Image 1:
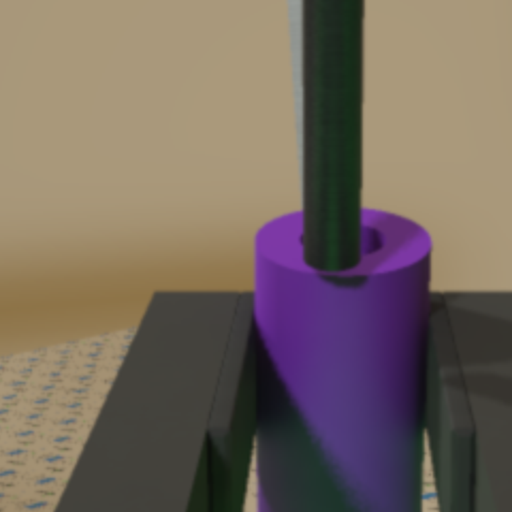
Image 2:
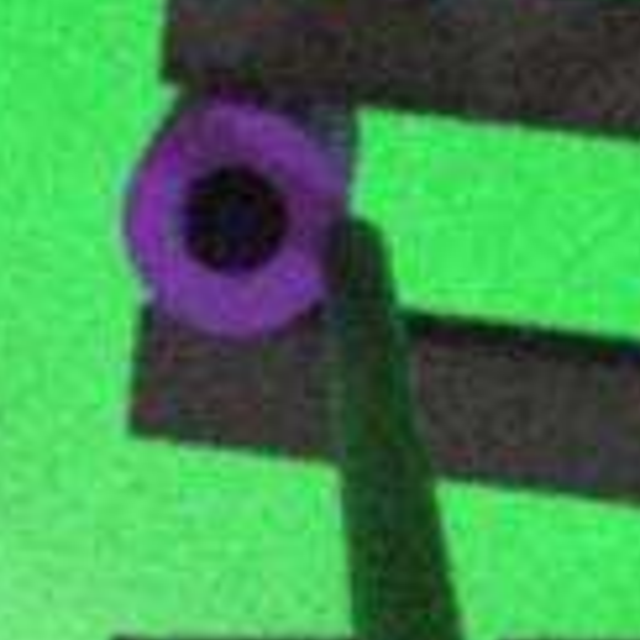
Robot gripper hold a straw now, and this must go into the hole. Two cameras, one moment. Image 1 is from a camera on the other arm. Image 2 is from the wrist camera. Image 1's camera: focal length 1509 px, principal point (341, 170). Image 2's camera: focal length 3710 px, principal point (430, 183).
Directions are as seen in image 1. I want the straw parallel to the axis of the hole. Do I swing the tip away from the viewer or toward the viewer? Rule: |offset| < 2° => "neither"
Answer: Toward
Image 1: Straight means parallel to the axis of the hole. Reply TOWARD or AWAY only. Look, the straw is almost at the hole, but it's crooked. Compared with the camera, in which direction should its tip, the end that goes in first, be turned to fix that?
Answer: TOWARD
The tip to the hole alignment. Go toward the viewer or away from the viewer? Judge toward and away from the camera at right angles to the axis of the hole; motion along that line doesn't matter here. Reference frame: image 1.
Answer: Away
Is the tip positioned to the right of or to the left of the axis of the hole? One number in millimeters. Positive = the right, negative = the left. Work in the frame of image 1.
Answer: -1
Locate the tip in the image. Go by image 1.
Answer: (332, 258)
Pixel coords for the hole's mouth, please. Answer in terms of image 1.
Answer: (343, 239)
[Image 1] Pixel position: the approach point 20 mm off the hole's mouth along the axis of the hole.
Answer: (345, 49)
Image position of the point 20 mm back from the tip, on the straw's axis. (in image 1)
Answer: (333, 59)
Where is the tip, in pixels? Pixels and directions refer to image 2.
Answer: (353, 250)
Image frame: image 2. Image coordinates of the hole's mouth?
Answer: (233, 220)
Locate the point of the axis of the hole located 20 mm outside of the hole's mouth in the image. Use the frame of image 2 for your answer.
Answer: (218, 263)
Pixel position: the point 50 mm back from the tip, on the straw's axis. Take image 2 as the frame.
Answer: (372, 384)
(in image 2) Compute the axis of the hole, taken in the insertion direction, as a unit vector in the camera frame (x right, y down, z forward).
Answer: [0.00, -0.15, 0.99]
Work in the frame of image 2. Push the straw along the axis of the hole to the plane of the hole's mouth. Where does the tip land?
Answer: (354, 246)
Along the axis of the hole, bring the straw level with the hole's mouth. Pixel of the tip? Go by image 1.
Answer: (332, 278)
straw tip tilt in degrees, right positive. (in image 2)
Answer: -3
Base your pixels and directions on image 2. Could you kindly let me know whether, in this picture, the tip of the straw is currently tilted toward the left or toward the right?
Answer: The tip is tilted toward the left.
